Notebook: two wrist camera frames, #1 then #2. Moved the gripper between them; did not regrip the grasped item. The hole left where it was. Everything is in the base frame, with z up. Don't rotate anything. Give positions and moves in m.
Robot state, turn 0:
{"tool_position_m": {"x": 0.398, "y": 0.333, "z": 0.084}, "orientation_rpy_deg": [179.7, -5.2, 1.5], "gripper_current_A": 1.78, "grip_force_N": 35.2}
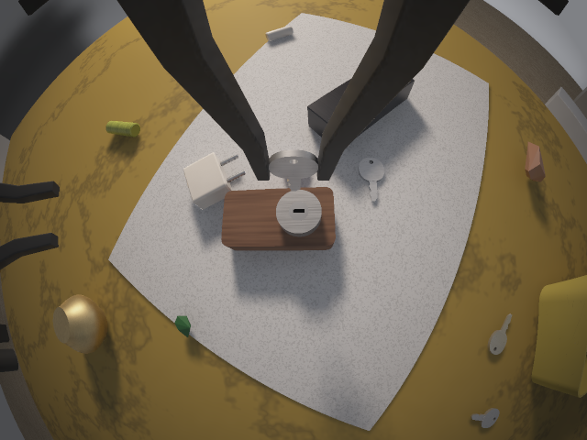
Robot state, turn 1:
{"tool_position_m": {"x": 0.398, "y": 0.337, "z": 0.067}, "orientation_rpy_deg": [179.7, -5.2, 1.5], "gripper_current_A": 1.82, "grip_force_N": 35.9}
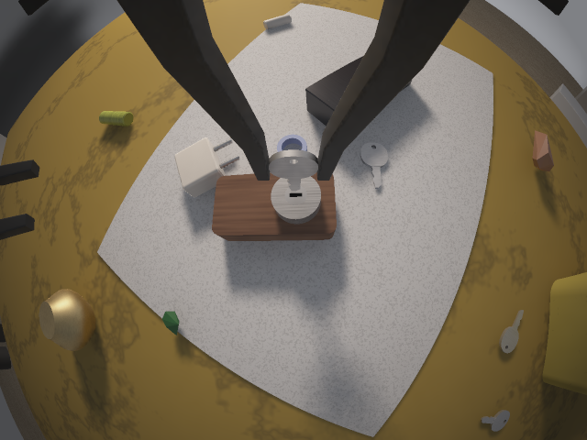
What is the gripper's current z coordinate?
0.067
